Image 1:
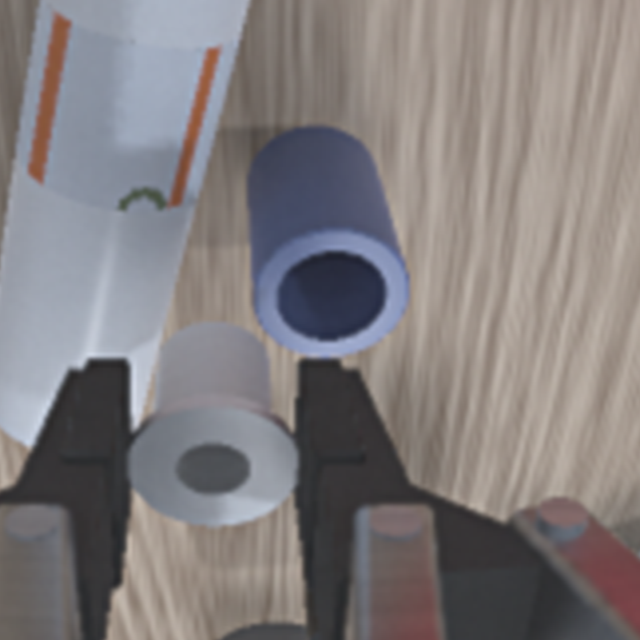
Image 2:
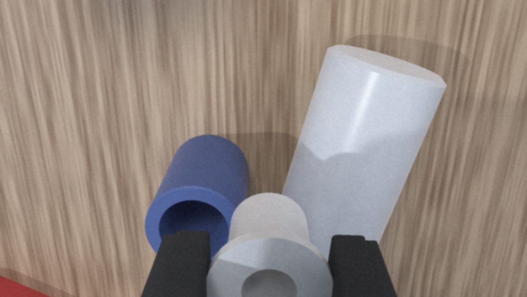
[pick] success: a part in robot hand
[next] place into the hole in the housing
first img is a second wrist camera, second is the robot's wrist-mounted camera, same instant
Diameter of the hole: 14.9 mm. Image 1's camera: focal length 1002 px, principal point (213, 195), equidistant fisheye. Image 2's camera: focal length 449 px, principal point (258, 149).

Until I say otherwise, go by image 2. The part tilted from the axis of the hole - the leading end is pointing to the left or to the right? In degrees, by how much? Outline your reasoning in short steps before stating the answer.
Leading end at (268, 226)
10 mm back along its center line: (268, 258)
If it were straight, that would be at (268, 258)
The difference has a component of 0.0 px to the right
At about 5.8 px/mm, that's 0.0 / 5.8 = 0.0 mm
Its back end leans asin(0.0 / 10) = 0° that way
So: 0°

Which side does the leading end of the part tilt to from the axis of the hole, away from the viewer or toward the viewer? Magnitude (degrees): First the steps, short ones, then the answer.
Leading end at (268, 226)
10 mm back along its center line: (268, 258)
If it were straight, that would be at (268, 258)
The difference has a component of 0.0 px away from the viewer
At about 4.87 px/mm, that's 0.0 / 4.87 = 0.0 mm
Its back end leans asin(0.0 / 10) = 0° that way
So: 0°

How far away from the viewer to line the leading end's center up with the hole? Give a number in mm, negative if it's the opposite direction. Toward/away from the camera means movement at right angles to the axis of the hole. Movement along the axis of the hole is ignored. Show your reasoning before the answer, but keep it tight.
Image 2: leading end at (268, 226), hole at (193, 230)
Image 1: leading end at (213, 366), hole at (331, 297)
Let g be the gap along the axis, d the offset away from image 2's camera, and s the offset to the right in image 2
s ≈ 14.8 mm
In image 2 it looks -4.2 mm out along the axis: 0.56 g + 0.82 d - 0.11 s = -4.2
In image 1 it looks 6.3 mm out along the axis: 0.59 g - 0.76 d - 0.25 s = 6.3
Solving: g = 6.9 mm, d = -7.8 mm
So: 7.8
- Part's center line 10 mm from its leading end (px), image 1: (213, 419)
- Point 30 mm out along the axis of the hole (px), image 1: (357, 458)
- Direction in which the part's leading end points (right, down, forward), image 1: [0.00, -0.50, 0.87]
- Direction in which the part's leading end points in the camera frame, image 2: [0.02, -0.38, 0.92]
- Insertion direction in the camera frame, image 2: [0.02, -0.38, 0.92]
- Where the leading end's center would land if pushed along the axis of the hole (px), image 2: (268, 208)
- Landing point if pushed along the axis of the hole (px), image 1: (213, 333)
